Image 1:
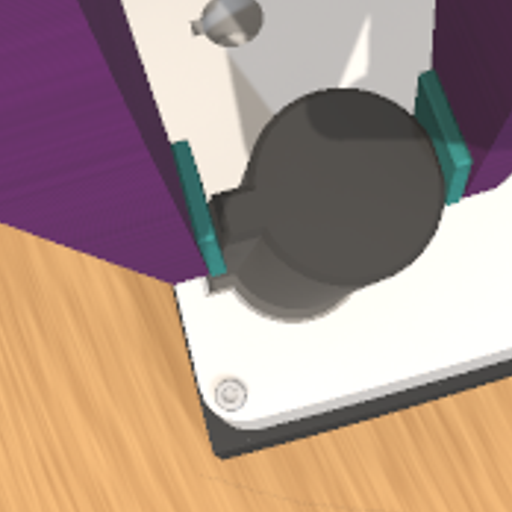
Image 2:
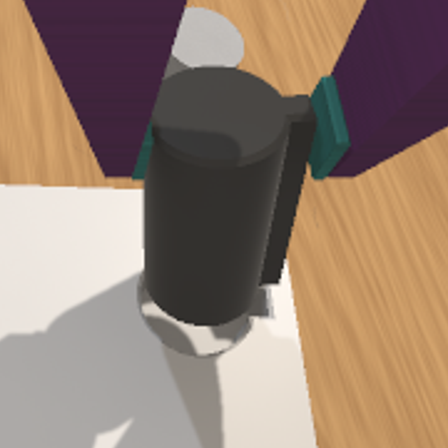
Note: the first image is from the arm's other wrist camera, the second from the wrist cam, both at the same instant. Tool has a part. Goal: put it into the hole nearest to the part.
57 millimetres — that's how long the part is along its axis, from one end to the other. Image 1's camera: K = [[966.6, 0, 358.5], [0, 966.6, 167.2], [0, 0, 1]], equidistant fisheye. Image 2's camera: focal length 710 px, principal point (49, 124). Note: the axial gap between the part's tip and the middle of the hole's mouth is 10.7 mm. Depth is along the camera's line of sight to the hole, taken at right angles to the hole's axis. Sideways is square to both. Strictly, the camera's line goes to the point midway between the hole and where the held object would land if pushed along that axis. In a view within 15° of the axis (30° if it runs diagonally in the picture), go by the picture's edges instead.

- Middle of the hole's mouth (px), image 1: (293, 249)
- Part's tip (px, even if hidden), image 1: (295, 238)
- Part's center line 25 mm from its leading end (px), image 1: (314, 219)
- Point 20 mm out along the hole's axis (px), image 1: (289, 220)
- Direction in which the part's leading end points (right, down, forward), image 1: [-0.19, 0.20, 0.96]
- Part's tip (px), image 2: (200, 278)
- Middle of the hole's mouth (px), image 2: (195, 297)
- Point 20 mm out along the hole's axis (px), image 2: (210, 266)
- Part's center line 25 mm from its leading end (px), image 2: (206, 214)
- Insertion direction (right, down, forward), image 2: [0.00, 0.56, 0.83]
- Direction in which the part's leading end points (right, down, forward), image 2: [0.10, 0.70, 0.70]
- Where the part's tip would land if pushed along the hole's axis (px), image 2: (192, 294)
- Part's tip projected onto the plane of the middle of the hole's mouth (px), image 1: (297, 253)
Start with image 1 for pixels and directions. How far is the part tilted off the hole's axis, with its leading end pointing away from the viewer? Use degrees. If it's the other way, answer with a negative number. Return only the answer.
+9
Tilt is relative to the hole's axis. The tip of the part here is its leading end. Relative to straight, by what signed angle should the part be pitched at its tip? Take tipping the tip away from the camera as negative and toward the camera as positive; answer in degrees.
+9°
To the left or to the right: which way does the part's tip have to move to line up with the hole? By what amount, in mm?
0.8 mm left
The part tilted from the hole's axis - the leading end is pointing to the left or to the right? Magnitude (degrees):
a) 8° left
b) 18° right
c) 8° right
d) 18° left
a
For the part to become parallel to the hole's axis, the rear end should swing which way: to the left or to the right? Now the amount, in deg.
8° left
